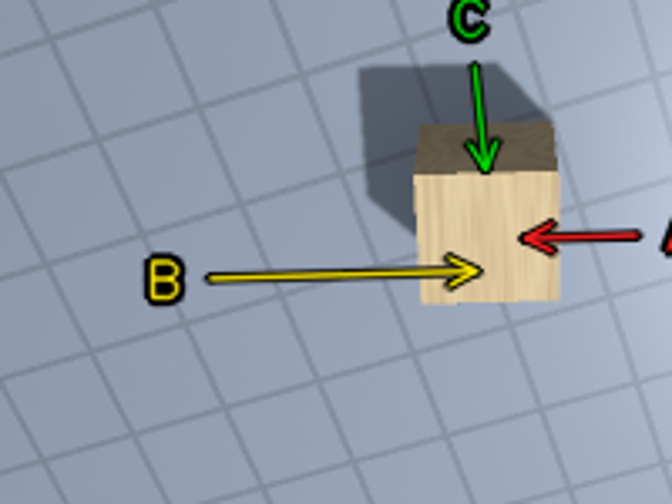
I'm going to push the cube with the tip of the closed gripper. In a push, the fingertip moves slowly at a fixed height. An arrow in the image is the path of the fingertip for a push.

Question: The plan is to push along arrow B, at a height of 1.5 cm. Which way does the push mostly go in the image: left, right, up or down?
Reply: right

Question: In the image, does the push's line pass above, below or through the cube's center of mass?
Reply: Below it

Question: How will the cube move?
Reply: It slides, and turns counterclockwise by about 30° (seen from above).
